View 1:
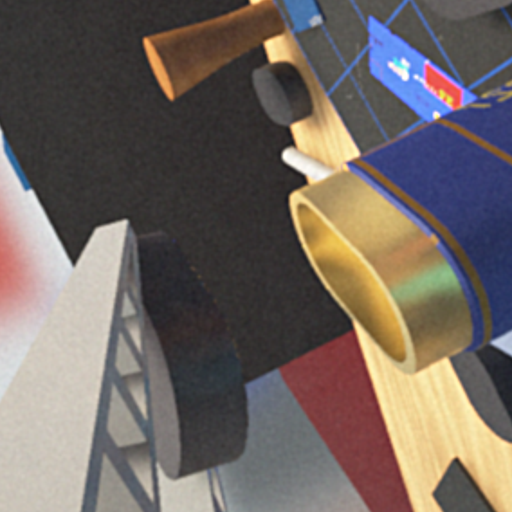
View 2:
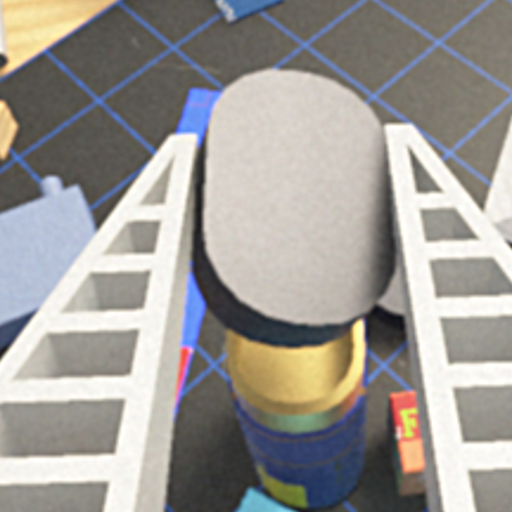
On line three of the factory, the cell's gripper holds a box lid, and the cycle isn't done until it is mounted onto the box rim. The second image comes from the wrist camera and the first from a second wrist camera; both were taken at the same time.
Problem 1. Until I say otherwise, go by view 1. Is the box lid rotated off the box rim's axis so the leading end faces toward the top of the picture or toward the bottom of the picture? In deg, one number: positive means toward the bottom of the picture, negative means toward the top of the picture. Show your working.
Leading end at x=193, y=336
10 mm back along its center line: x=145, y=349
If it were straight, that would be at x=147, y=359
The difference has a component of 10.0 px toward the top of the picture
At about 5.32 px/mm, that's 10.0 / 5.32 = 1.9 mm
Its rear end leans asin(1.9 / 10) = 11° that way, so its leading end points toward the bottom of the picture
=> +11

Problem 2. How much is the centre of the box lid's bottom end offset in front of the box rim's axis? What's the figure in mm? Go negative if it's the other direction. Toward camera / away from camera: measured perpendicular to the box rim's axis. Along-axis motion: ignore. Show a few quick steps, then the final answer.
View 1: leading end at x=193, y=336, box rim at x=345, y=277
View 2: leading end at x=283, y=218, box rim at x=294, y=311
Let g be the gap along the axis, d the offset away from view 1's camera, and s the offset downward in view 1
s ≈ -2.9 mm
In view 1 it looks 31.4 mm out along the axis: 0.97 g + 0.26 d = 31.4
In view 2 it looks 0.2 mm across the axis (right is positive): -0.66 d - 0.75 s = 0.2
Solving: g = 31.6 mm, d = 3.0 mm
=> -3.0

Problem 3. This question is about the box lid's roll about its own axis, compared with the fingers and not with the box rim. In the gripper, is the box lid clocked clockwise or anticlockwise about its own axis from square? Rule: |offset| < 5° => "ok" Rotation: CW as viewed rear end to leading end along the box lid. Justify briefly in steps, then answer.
Across its leading end, its midline runs from x=192, y=397 to x=194, y=268
Square in the fingers, that would run from x=192, y=397 to x=194, y=268
So it's rolled about 0°
=> ok

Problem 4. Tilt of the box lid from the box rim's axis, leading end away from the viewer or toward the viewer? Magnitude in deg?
16° away
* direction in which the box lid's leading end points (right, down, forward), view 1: [0.94, -0.16, 0.29]
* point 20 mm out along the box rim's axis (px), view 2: x=288, y=268
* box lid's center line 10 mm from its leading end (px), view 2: x=298, y=193
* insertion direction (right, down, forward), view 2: [0.06, 0.57, 0.82]
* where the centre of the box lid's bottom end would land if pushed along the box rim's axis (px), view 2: x=292, y=293
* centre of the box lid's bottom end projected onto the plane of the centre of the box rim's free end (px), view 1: x=334, y=266

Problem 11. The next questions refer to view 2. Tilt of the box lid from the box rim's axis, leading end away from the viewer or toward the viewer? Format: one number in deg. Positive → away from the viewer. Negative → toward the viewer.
+5

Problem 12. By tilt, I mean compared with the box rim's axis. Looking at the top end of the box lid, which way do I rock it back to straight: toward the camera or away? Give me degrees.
Away from the camera, 5°

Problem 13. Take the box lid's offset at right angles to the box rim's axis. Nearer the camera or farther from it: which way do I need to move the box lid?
Nearer the camera.

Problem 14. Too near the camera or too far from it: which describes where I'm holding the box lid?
Too far from it.

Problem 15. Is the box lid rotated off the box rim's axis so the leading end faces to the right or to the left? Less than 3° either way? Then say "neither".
left

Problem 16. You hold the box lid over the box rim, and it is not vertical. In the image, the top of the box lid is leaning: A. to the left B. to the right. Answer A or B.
B
